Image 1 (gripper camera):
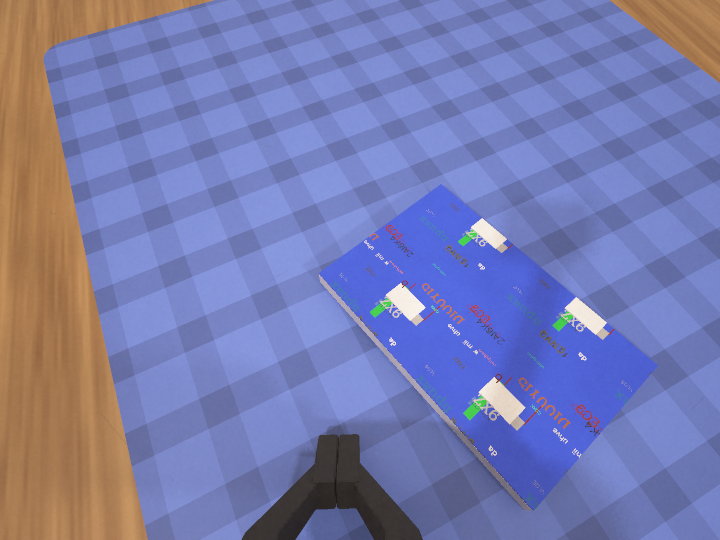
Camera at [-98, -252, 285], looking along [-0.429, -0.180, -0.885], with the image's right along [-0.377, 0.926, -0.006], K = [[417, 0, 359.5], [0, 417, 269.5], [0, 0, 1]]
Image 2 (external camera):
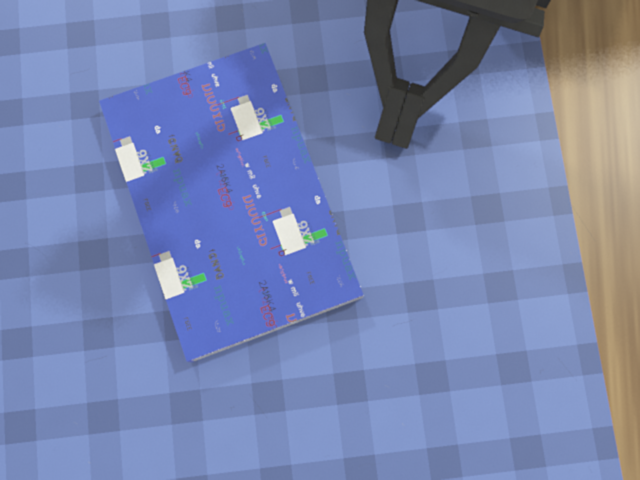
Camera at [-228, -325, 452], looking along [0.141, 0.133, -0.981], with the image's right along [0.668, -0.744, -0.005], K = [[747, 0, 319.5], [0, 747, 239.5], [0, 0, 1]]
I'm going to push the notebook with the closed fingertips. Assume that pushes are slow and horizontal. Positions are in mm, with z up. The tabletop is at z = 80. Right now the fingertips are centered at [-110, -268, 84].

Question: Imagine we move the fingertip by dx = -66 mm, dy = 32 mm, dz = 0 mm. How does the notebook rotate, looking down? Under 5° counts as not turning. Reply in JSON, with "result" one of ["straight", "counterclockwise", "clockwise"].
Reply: {"result": "straight"}

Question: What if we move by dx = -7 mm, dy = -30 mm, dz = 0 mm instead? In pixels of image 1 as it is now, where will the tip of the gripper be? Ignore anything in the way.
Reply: [285, 405]

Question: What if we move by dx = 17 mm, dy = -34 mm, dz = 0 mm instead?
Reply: [252, 454]
